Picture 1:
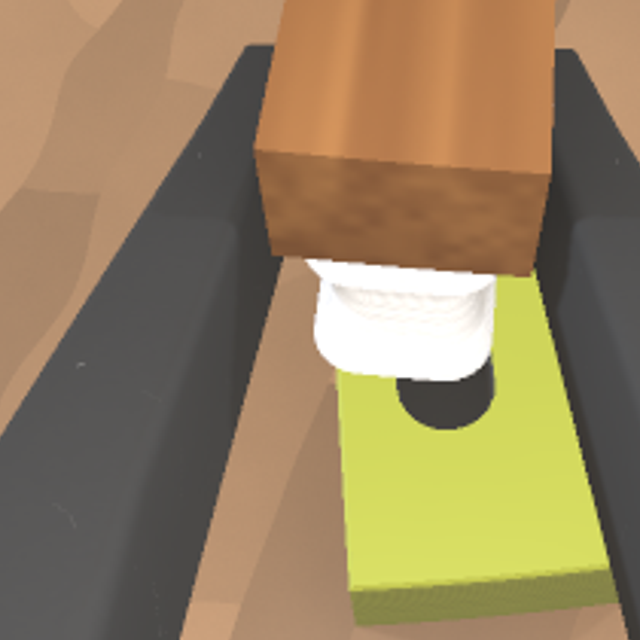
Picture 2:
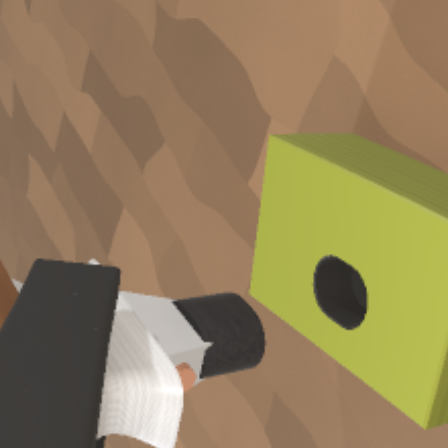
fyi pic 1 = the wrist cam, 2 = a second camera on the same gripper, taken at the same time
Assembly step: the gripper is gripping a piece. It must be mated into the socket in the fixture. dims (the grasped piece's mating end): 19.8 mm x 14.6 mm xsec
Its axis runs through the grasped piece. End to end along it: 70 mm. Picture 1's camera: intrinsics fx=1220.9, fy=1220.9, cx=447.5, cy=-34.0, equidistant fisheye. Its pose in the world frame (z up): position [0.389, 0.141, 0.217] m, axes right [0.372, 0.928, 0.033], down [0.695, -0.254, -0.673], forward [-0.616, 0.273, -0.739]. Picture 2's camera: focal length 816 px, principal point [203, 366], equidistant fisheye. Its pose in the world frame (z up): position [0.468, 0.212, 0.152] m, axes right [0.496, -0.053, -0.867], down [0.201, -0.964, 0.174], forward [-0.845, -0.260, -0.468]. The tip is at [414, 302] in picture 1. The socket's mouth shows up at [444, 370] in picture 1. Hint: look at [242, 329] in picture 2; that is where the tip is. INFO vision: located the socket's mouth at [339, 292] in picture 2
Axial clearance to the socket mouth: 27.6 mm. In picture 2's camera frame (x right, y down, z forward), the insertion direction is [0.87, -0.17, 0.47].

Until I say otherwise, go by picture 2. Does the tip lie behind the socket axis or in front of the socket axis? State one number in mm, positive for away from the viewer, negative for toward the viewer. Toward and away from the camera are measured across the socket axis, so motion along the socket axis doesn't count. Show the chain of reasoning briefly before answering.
Picture 2: tip at [242, 329], socket at [339, 292]
Picture 1: tip at [414, 302], socket at [444, 370]
Let g be the gap along the axis, d the offset away from picture 2's camera, and s the offset downward in picture 2
s ≈ 4.9 mm
In picture 2 it looks 23.0 mm out along the axis: 0.79 g + 0.62 d - 0.01 s = 23.0
In picture 1 it looks -5.1 mm across the axis (right is positive): -0.64 d - 0.77 s = -5.1
Solving: g = 27.5 mm, d = 2.1 mm
Answer: 2.1
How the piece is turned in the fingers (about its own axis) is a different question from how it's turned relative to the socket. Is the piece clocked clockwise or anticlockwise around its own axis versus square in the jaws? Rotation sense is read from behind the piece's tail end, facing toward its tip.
clockwise
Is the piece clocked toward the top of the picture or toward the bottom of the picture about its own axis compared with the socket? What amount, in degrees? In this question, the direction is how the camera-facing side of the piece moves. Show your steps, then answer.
Across its tip, its midline runs from [236, 353] to [248, 304]
Matched to the socket, that would run from [239, 356] to [246, 302]
So it's rolled about 10° toward the bottom of the picture
Answer: down, 10 degrees
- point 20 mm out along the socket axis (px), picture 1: [448, 318]
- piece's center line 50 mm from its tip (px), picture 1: [419, 101]
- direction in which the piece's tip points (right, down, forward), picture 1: [-0.03, 0.67, 0.74]
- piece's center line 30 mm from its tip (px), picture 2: [122, 351]
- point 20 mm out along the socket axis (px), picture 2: [271, 302]
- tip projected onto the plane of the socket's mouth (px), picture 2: [337, 312]
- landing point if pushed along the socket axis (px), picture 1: [412, 376]
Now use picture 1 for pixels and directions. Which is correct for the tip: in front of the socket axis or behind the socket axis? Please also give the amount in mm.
in front, 1.4 mm
